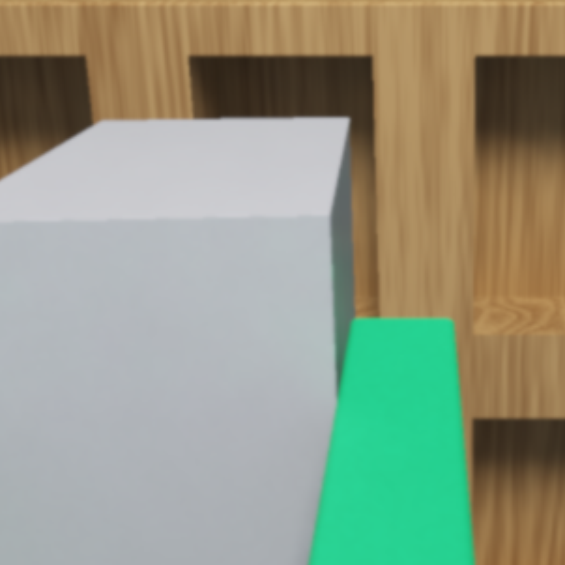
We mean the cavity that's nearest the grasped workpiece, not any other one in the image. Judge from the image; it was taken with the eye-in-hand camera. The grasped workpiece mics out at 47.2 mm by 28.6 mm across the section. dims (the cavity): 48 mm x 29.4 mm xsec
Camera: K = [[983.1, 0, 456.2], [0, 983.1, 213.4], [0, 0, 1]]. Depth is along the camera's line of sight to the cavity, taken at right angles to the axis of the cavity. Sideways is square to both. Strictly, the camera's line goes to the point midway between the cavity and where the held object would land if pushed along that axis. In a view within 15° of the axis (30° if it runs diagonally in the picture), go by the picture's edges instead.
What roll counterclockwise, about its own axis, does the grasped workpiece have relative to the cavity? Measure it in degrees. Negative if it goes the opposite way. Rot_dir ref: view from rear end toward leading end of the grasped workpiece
0
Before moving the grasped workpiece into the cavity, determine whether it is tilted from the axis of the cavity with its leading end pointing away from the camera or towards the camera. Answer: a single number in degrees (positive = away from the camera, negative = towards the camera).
4
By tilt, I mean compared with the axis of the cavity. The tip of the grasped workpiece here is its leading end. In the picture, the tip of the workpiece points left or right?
left
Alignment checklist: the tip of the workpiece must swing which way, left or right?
right
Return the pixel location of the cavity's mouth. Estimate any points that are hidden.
(287, 200)
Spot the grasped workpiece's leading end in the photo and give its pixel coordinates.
(238, 309)
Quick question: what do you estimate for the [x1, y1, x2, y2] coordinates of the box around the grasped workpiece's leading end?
[102, 117, 359, 485]
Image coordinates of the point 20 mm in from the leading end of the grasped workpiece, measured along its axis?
(211, 375)
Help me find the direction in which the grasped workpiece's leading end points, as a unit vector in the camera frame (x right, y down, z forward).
[-0.07, -0.25, 0.96]
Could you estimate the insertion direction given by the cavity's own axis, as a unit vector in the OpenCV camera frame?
[0.00, -0.29, 0.96]
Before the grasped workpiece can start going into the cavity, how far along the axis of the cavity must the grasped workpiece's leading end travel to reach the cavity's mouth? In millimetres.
44 mm
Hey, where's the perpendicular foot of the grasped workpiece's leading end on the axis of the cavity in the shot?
(229, 298)
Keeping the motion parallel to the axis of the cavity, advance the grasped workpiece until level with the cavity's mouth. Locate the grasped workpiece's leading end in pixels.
(294, 208)
